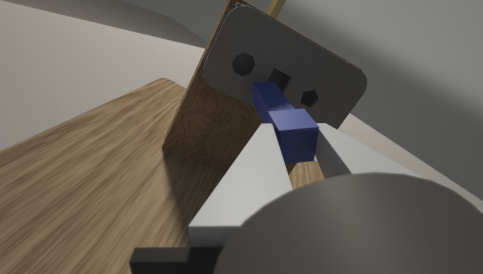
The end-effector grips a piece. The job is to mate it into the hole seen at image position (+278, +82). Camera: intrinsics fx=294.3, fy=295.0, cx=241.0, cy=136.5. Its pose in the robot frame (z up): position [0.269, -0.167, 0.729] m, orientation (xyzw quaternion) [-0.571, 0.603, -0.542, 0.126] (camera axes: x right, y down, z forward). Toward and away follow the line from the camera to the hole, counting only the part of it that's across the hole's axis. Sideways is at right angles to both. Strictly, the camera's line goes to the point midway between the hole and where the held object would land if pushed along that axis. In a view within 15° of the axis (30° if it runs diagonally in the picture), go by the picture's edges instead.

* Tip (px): [262, 91]
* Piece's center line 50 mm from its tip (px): [282, 123]
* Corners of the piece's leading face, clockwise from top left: [252, 82], [273, 80], [272, 100], [252, 101]
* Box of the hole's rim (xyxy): [263, 68, 292, 95]
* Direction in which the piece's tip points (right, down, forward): [-0.18, -0.51, 0.84]
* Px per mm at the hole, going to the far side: 1.2
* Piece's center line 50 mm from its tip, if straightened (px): [275, 119]
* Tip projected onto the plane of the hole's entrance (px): [261, 88]
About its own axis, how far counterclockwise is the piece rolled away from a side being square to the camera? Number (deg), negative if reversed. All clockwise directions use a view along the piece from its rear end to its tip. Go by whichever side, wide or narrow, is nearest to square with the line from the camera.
-32
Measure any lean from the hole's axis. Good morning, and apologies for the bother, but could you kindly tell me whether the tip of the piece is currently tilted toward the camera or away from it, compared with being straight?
Toward
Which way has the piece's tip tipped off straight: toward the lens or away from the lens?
Toward the lens, by 5°.
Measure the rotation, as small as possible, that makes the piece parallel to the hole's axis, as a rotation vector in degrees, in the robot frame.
[0, 0, -6]
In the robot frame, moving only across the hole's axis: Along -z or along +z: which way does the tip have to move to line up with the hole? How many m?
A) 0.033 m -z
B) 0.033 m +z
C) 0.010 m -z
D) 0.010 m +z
D
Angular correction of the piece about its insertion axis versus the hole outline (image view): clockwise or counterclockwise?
clockwise
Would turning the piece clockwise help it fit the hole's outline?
Yes.
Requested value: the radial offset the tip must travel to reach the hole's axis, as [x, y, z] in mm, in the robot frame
[-2.5, -8.9, 9.7]
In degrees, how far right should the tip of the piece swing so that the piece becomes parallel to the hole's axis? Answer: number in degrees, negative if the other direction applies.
3
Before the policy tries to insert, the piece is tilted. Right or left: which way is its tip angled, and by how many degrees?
Left, 3 degrees
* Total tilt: 6°
